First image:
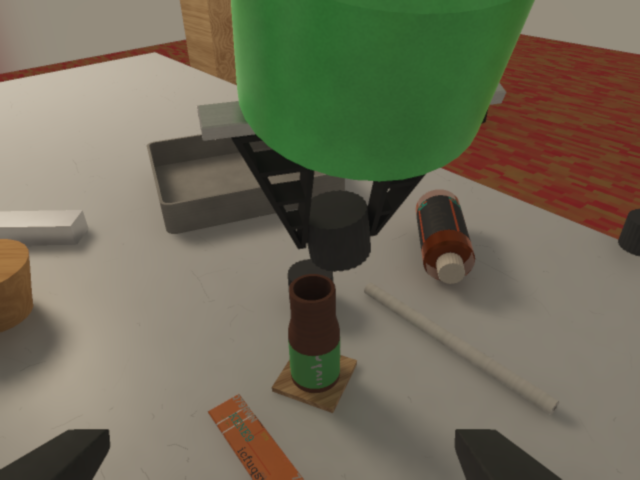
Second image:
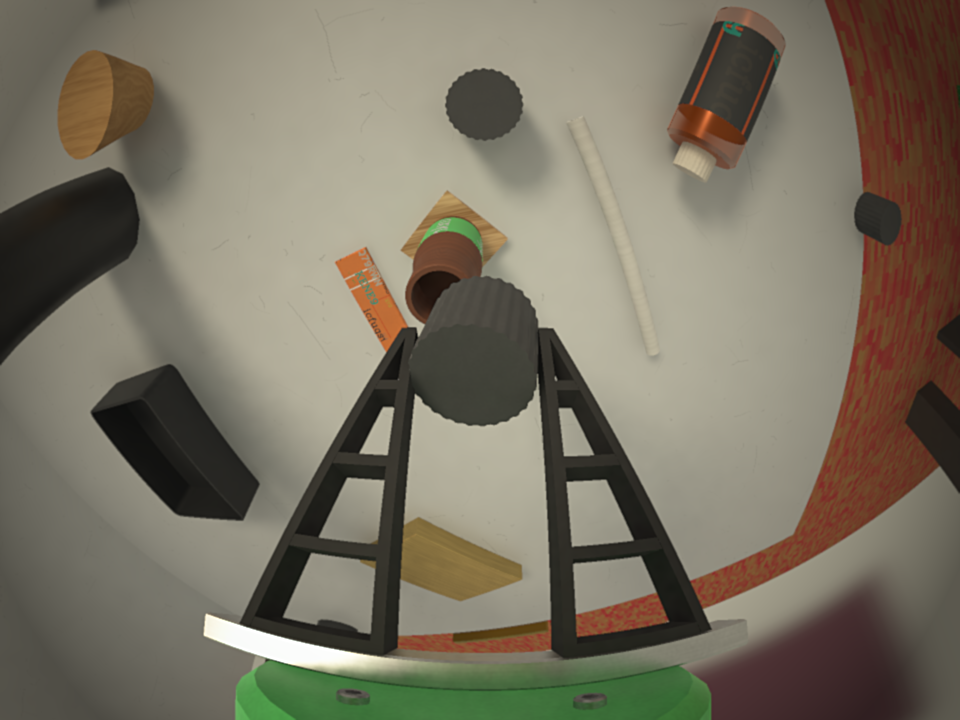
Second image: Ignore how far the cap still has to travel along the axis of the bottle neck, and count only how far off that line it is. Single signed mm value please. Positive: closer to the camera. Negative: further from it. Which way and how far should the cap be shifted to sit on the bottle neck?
-2
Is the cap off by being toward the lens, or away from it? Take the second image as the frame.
Toward the lens, 2 mm.
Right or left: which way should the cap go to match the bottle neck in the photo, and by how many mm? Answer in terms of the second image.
Left, 15 mm
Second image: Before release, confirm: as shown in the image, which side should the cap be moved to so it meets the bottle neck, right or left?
Left
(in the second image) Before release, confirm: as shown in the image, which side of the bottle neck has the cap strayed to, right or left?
Right
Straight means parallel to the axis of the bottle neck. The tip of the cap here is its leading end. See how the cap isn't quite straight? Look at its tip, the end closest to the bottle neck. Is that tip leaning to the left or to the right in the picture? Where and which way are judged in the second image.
Right
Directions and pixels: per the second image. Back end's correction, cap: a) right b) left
a
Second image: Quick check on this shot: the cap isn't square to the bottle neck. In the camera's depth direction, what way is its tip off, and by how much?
Toward the camera, 4°
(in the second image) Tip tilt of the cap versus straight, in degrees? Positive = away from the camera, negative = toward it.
-4°
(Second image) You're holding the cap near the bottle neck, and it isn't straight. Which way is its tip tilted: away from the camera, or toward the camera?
toward
